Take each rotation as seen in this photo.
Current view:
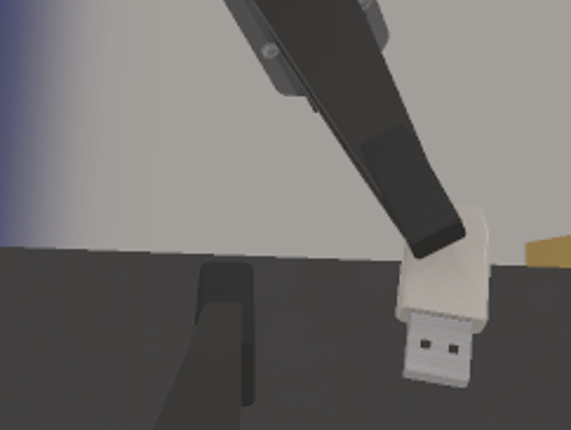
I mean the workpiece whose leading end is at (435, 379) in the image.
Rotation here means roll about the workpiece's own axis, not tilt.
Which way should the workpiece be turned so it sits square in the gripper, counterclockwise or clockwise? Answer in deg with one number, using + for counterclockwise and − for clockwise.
17
